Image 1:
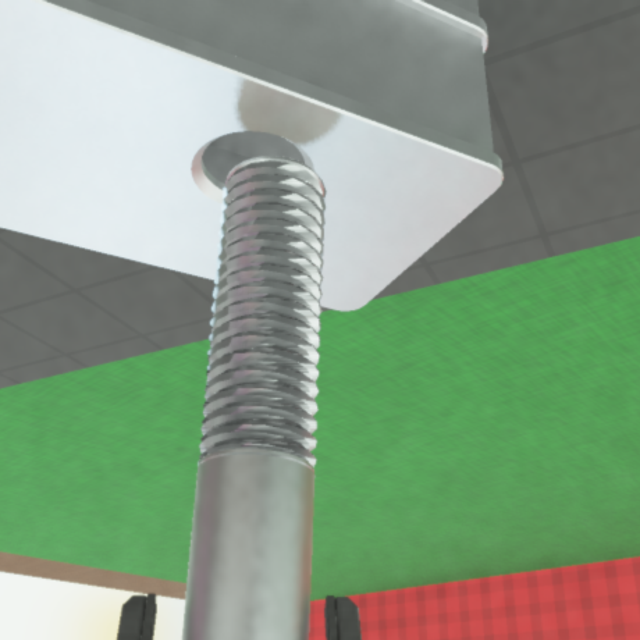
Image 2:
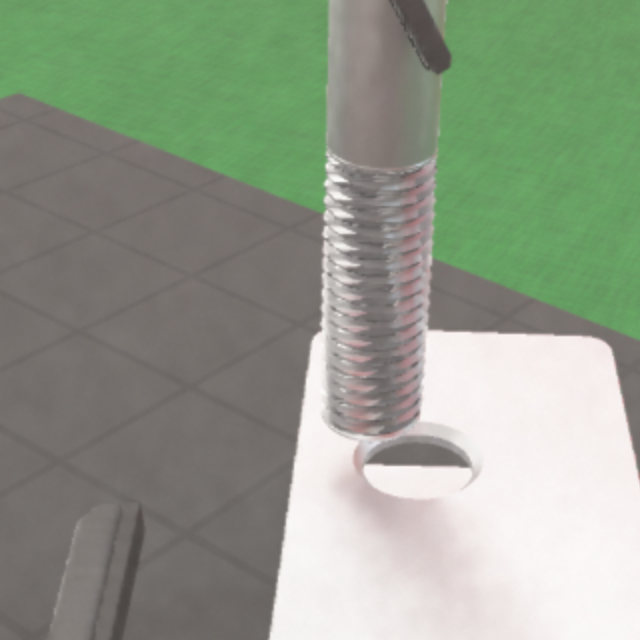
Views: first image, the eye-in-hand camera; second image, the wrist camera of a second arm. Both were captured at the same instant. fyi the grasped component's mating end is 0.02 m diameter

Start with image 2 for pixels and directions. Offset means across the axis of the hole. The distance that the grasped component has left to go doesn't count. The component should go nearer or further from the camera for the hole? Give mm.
Nearer, 0.7 mm.

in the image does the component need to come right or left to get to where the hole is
right

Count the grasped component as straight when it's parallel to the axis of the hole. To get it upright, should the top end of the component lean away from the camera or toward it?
away
